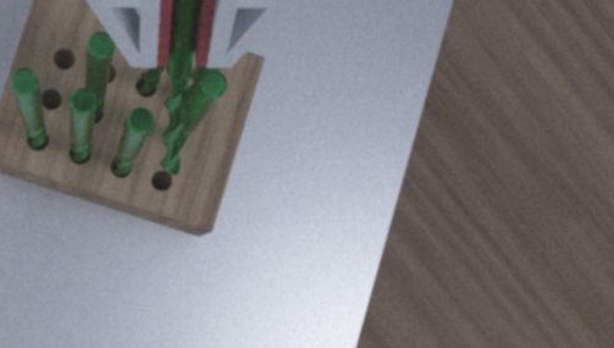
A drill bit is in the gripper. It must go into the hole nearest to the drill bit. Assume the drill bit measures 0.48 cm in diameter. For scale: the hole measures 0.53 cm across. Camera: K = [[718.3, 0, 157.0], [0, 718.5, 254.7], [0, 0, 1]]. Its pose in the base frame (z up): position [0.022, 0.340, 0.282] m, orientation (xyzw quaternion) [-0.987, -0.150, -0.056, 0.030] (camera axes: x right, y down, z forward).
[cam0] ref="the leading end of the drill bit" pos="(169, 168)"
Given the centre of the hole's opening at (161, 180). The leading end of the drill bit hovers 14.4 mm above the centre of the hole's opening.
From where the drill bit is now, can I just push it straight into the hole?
Not yet. Tilt the drill bit's tail end 4.9° right and 18.7° down in the image, pivoting on its lower end. Move the drill bit 0.7 mm down in the image. Then push it straight in.

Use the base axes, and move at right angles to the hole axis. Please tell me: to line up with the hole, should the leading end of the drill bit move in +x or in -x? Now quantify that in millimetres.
0.2 mm +x

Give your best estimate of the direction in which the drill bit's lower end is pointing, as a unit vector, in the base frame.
[0.18, -0.28, -0.94]

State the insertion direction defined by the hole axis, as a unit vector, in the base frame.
[0.00, 0.00, -1.00]

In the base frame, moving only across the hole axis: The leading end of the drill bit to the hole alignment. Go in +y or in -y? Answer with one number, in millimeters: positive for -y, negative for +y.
+0.7

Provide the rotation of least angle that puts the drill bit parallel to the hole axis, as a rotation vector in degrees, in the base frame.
[16, 10, 0]

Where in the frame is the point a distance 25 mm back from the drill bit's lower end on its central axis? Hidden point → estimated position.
(175, 108)

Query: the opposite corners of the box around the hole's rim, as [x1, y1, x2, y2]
[151, 170, 172, 191]

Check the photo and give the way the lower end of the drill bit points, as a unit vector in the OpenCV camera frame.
[-0.03, 0.36, 0.93]

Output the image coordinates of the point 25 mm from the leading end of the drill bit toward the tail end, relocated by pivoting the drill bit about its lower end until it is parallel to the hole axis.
(187, 147)

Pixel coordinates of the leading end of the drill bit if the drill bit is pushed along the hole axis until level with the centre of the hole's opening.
(162, 177)

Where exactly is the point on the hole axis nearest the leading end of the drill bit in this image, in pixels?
(169, 171)
